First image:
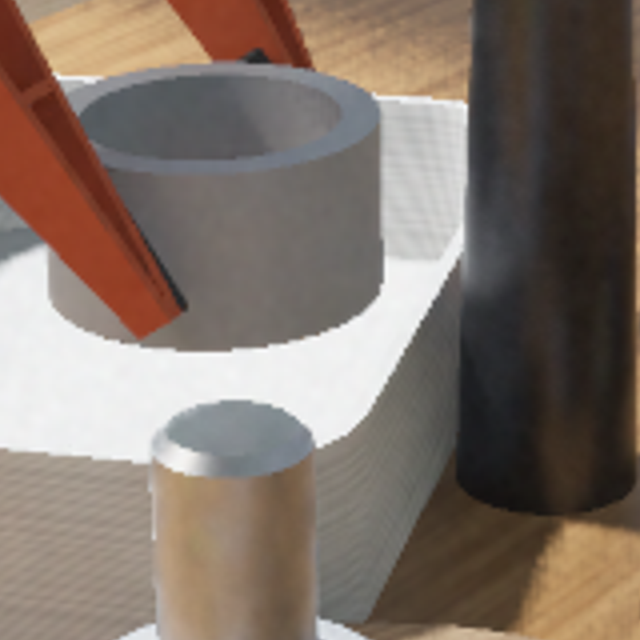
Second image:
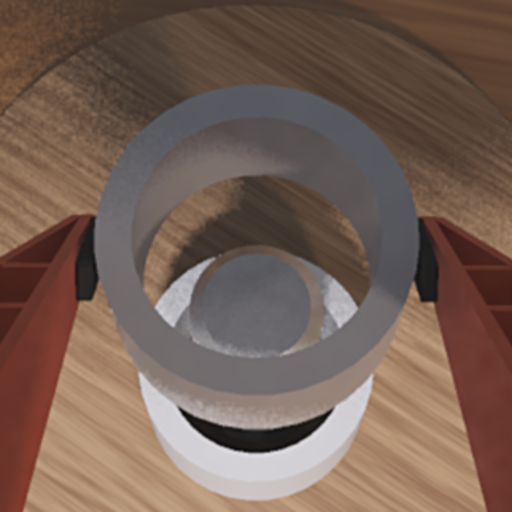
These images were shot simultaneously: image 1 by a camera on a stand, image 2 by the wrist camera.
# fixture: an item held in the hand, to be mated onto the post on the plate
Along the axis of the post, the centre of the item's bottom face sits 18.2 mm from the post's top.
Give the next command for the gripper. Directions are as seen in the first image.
It's lined up and straight, so push it straight on.

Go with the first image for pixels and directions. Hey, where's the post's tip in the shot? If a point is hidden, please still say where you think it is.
(231, 427)

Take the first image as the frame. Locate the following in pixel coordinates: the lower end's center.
(215, 287)

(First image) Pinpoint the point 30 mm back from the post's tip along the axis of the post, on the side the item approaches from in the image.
(224, 196)

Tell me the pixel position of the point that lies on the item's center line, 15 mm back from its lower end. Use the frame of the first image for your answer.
(211, 169)

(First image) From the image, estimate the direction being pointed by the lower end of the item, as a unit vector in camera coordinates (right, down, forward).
[0.04, 0.92, 0.39]

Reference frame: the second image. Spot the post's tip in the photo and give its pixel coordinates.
(256, 306)

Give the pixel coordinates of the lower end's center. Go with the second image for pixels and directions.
(257, 281)

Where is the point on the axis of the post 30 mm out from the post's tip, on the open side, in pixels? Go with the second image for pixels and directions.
(256, 244)

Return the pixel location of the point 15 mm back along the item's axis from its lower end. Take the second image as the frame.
(256, 249)

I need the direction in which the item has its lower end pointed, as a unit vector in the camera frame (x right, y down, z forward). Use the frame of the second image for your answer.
[0.00, 0.39, 0.92]

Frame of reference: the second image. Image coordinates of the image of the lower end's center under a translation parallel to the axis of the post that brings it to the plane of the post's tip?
(256, 316)

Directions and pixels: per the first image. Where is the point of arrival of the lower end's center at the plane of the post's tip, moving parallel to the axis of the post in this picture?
(220, 425)
